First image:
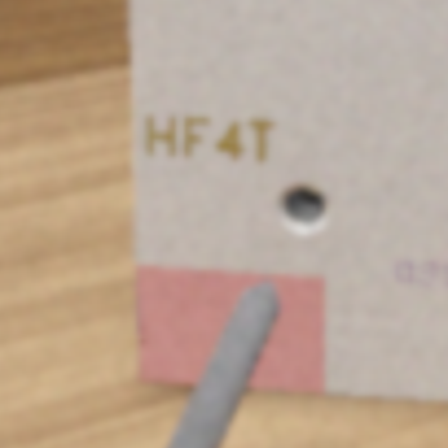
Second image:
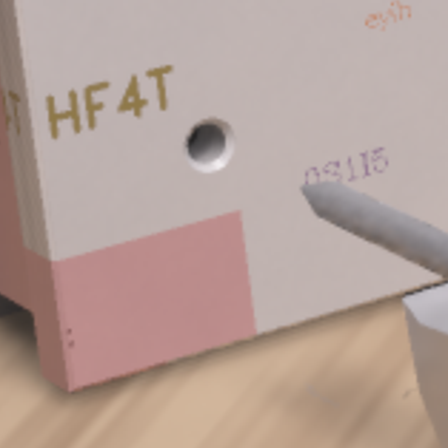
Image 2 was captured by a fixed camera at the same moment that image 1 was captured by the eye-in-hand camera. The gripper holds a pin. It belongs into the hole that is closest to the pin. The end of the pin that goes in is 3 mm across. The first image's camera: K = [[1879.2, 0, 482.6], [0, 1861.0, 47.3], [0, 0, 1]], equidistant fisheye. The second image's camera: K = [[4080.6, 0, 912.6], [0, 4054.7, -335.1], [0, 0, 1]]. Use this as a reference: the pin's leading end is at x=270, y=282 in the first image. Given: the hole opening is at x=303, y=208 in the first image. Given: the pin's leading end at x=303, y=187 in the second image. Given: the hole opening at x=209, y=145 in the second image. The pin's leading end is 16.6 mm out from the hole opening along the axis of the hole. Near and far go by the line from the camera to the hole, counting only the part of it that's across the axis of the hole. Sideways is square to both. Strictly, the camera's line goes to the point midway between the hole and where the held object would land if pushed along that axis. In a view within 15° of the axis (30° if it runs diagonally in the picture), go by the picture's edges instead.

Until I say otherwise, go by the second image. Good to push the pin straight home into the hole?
Yes. It's lined up and straight, so push it straight in.
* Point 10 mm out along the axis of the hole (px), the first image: x=283, y=251
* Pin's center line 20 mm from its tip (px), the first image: x=216, y=397
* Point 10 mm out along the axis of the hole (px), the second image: x=264, y=170
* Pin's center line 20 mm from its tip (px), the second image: x=425, y=245
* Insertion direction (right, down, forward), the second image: [-0.57, -0.10, 0.82]
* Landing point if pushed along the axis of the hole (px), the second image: x=210, y=145
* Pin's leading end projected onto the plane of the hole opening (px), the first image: x=304, y=208
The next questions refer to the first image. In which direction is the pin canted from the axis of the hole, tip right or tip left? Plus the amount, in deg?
Right, 0.1 degrees
